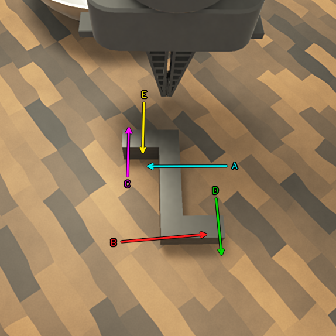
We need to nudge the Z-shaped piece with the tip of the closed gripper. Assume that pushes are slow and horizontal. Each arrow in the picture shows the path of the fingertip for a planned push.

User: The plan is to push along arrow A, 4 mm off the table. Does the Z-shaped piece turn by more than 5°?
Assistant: Yes
